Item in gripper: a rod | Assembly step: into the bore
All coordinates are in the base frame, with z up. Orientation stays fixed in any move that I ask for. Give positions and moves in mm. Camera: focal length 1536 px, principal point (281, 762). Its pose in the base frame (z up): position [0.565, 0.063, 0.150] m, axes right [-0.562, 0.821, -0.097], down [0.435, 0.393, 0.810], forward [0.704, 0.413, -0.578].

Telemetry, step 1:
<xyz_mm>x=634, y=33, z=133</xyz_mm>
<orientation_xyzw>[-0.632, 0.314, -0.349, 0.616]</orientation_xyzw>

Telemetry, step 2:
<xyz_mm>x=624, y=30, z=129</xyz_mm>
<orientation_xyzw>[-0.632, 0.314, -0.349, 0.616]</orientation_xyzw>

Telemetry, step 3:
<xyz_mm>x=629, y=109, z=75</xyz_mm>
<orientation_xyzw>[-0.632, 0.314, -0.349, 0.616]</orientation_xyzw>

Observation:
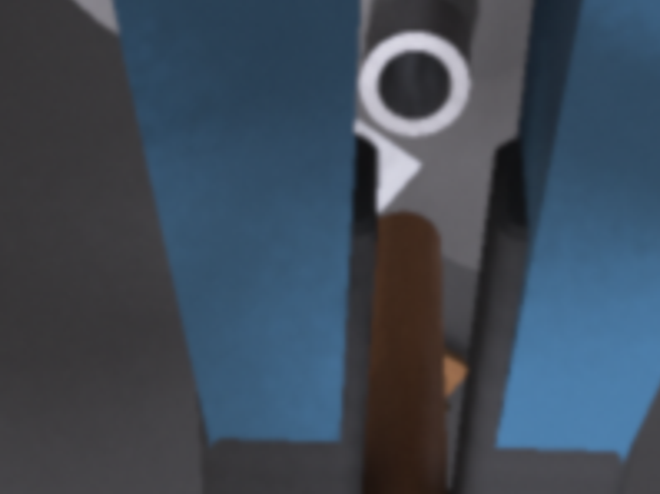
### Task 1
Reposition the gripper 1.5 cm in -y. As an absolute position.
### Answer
x=629, y=94, z=75
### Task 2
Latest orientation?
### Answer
[-0.632, 0.314, -0.349, 0.616]
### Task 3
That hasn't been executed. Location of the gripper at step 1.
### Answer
x=634, y=33, z=133
